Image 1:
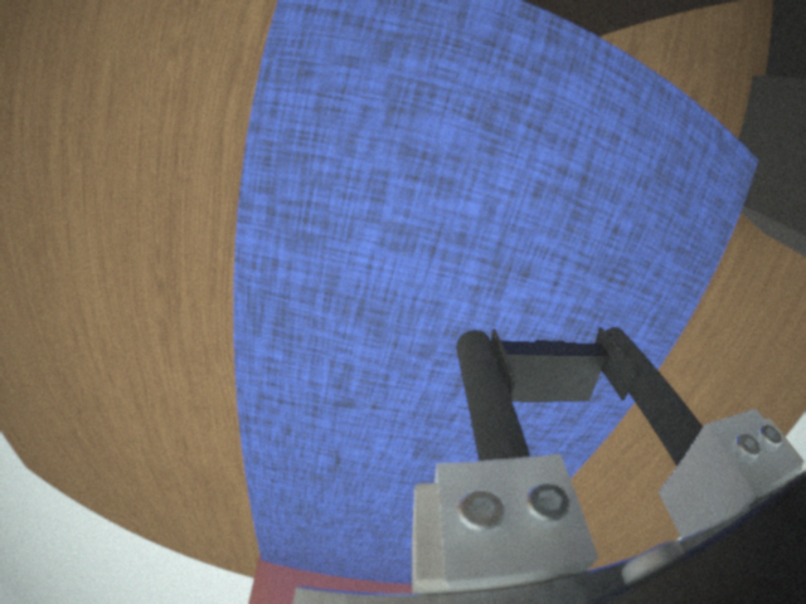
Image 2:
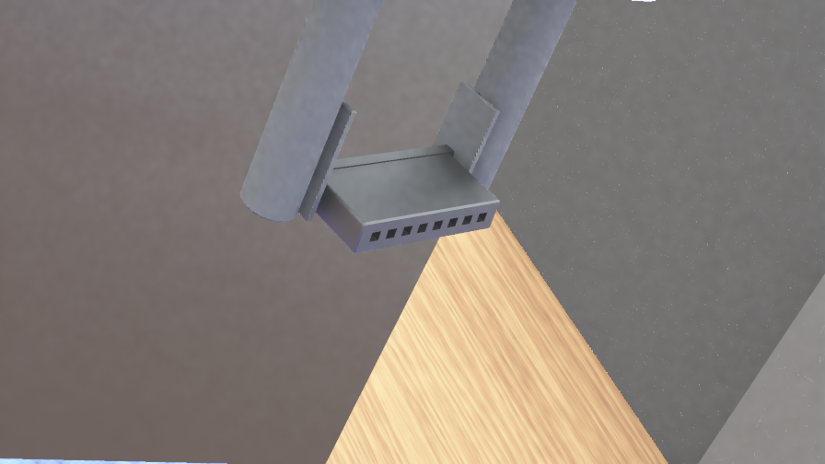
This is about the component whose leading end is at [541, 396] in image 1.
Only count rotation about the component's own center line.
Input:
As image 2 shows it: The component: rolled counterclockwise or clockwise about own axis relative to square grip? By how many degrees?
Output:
Counterclockwise, 6 deg
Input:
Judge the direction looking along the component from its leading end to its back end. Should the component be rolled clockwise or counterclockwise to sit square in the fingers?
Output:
Clockwise
